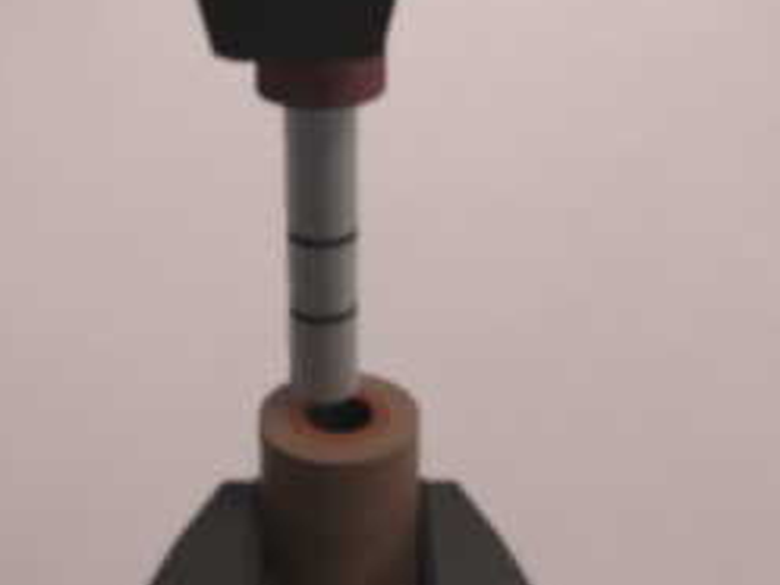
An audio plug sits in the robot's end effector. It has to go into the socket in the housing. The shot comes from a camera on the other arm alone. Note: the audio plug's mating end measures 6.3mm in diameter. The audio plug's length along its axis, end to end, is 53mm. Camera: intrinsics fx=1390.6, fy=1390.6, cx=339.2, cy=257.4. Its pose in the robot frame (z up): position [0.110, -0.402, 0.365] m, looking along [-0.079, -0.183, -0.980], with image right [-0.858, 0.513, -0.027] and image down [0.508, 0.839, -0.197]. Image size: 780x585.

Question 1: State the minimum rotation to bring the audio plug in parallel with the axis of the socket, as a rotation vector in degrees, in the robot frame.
[-1, 1, 0]
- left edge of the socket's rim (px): (303,414)
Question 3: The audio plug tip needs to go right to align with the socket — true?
yes
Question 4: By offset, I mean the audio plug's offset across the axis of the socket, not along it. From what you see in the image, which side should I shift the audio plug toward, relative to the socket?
The right
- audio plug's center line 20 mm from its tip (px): (321,197)
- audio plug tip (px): (323,393)
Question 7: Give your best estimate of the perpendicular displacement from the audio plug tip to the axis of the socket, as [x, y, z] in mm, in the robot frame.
[-0.6, 1.8, 1.5]
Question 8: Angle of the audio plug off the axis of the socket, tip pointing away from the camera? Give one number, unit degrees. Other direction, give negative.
-1
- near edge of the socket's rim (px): (339,435)
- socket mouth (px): (339,414)
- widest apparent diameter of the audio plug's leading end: 47 px
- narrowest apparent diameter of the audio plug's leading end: 25 px
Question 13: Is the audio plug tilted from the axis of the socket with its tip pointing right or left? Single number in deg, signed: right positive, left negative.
0
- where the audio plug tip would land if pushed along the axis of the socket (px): (323,402)
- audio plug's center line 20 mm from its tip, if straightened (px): (321,199)
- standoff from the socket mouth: 1 mm
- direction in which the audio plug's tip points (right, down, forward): [0.00, 0.89, 0.45]
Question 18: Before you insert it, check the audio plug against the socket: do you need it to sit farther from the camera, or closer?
Closer
